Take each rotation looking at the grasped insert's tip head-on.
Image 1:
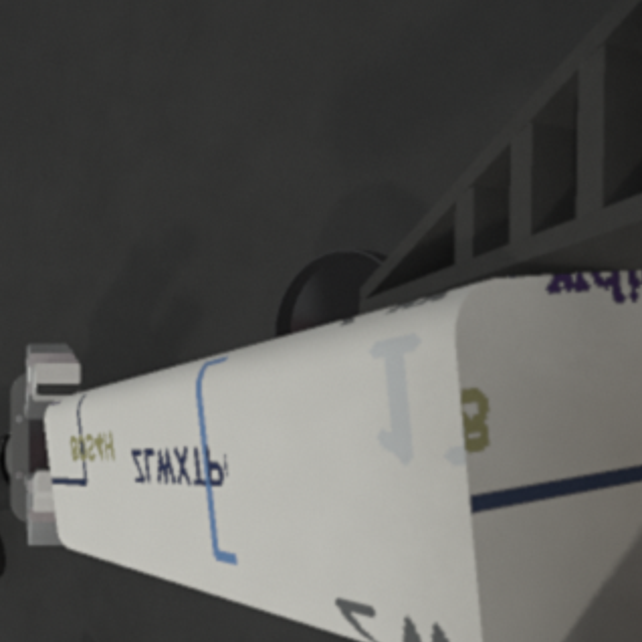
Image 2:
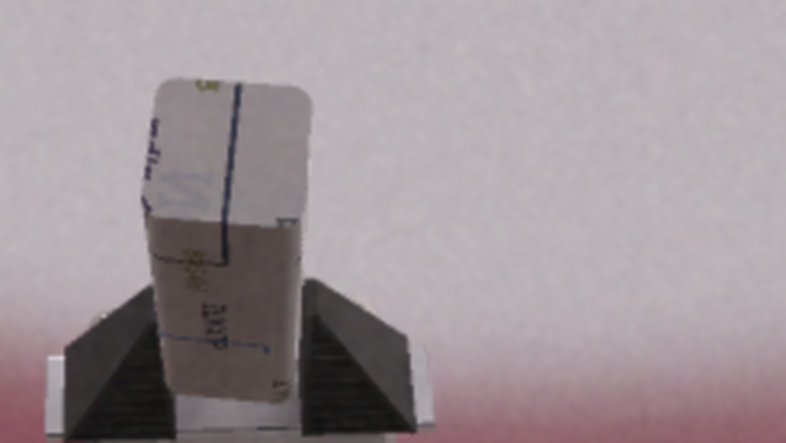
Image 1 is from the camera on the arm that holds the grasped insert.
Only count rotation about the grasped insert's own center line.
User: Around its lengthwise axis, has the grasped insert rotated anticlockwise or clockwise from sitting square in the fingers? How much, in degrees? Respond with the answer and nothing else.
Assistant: Clockwise, 7 deg
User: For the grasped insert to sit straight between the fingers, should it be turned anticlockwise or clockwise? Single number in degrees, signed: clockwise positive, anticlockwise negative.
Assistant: -7
